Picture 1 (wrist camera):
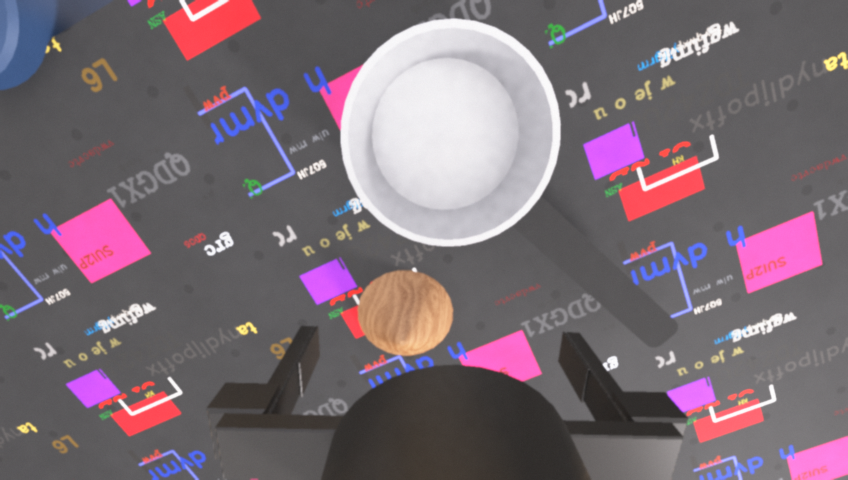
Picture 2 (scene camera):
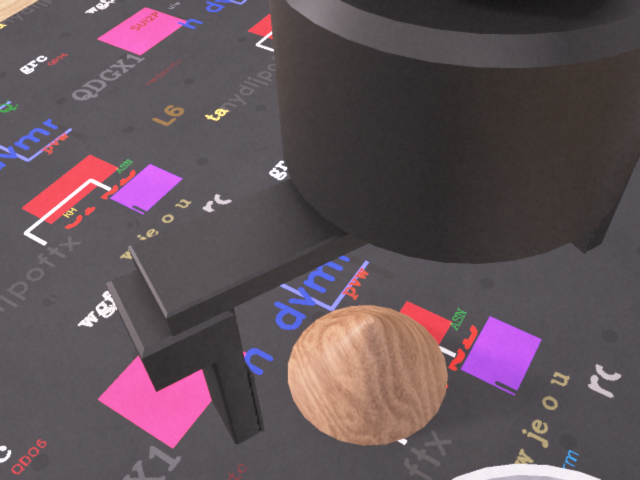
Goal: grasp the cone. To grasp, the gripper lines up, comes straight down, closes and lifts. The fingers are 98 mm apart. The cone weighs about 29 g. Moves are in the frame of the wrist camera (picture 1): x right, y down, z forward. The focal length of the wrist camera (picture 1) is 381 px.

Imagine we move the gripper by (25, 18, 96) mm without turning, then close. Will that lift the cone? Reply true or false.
false

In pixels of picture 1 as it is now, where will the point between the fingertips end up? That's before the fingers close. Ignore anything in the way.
(472, 330)

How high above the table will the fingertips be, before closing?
25 mm
